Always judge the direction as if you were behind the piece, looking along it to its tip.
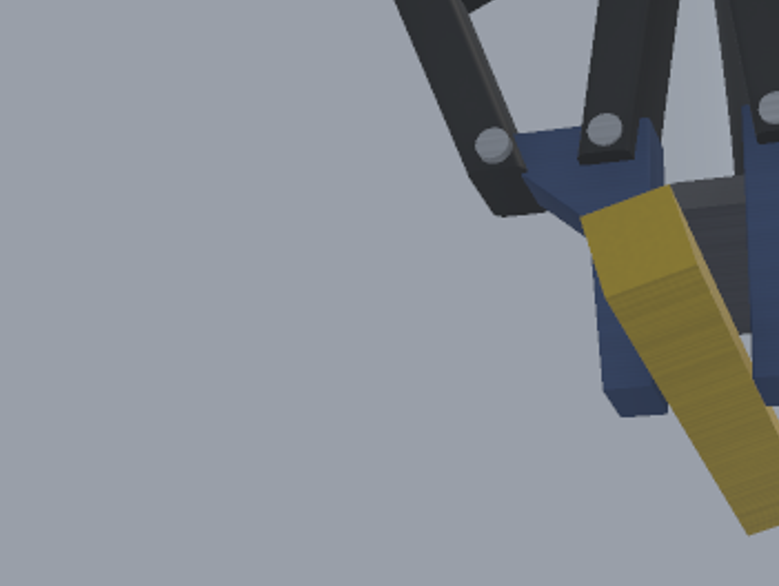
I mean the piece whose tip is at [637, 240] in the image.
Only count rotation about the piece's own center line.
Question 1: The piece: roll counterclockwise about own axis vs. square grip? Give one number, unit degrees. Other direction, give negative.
-16.0
